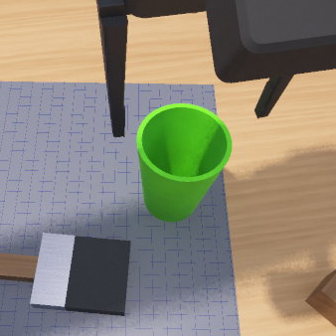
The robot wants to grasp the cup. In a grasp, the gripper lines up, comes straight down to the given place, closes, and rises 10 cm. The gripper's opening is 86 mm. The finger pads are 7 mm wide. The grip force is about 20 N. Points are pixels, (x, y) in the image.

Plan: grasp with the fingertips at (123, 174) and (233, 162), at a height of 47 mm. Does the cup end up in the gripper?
Yes.
